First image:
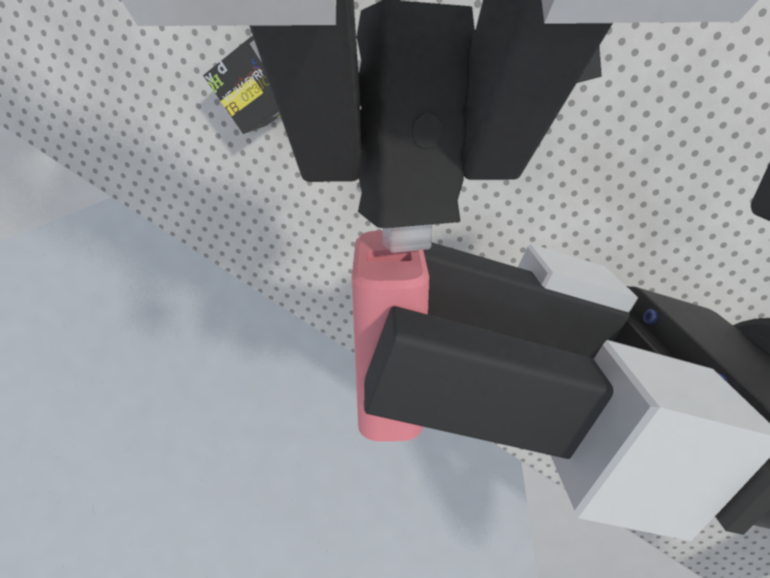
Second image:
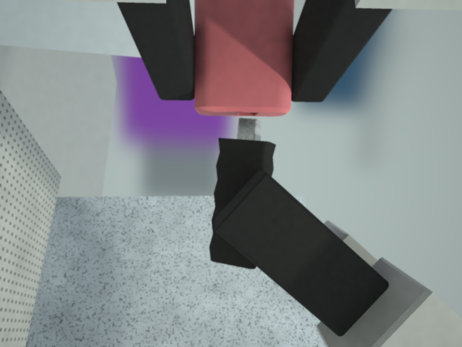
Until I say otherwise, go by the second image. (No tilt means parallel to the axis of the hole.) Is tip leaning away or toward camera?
away

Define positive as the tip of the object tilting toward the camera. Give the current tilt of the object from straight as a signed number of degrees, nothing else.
-2

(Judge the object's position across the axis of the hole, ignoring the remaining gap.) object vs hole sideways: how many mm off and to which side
1.3 mm, right

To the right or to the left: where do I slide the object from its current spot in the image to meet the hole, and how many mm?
To the left, 1.3 mm

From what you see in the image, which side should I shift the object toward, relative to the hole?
The left

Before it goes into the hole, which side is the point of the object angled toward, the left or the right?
It's angled toward the right.

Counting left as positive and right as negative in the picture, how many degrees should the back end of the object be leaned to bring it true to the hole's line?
-4°

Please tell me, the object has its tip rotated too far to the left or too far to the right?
Too far to the right.

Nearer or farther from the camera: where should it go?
farther
